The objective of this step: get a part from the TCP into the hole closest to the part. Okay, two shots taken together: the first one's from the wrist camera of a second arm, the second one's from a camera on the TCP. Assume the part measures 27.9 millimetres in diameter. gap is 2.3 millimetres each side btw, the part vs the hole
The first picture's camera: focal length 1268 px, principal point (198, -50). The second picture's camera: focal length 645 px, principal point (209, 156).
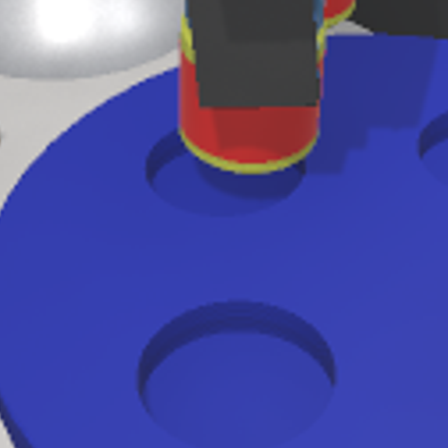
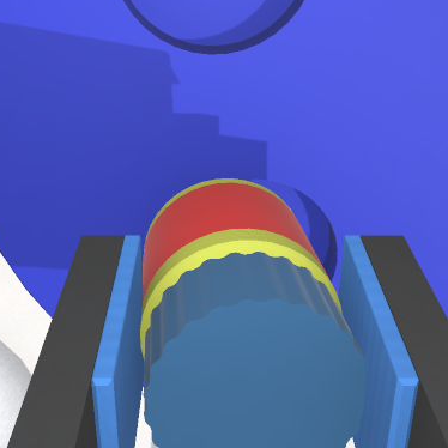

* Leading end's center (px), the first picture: (248, 134)
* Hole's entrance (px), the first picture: (225, 164)
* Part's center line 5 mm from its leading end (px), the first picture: (248, 115)
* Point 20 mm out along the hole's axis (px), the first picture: (221, 80)
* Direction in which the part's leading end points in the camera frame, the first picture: [-0.02, 0.86, 0.51]
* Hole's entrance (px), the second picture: (249, 260)
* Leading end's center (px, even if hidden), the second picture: (223, 249)
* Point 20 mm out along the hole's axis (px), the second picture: (261, 325)
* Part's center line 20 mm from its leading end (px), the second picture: (236, 307)
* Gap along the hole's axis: 3.6 mm
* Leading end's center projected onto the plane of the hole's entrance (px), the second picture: (222, 239)
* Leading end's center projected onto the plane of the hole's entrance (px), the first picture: (248, 149)
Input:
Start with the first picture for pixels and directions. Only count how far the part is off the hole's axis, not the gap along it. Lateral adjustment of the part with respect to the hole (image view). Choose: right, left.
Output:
Left
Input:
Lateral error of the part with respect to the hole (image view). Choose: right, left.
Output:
Right
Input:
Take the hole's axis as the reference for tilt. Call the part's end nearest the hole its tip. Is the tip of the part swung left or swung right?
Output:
It's swung left.
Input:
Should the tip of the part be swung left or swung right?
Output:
It should be swung right.
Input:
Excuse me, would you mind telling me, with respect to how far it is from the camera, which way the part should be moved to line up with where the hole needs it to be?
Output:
Nearer the camera
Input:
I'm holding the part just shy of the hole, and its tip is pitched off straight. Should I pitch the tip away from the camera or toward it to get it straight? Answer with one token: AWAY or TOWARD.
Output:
TOWARD
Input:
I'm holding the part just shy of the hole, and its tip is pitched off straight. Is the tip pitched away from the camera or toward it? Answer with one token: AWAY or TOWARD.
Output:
AWAY
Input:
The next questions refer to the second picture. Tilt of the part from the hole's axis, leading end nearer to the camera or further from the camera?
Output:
Further
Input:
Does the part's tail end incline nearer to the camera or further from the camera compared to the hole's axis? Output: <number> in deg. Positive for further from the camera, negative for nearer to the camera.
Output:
-4
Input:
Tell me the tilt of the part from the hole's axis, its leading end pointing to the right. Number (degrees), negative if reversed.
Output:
-3
